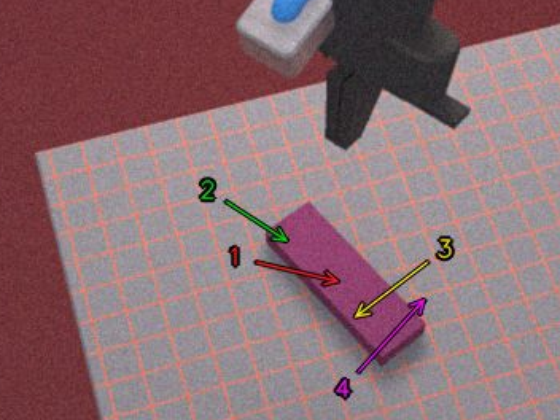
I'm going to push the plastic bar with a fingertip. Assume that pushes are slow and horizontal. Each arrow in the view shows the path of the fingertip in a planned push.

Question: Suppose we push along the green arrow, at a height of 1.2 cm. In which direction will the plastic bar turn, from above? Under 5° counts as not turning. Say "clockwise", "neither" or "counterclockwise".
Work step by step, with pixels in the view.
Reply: The push goes from (226, 201) to (286, 240).
In the view, it goes mostly right.
The center of mass is at (343, 281).
The push's line passes through the center of mass.
Pushing right, through the center of mass, slides it with almost no turn.
Answer: neither
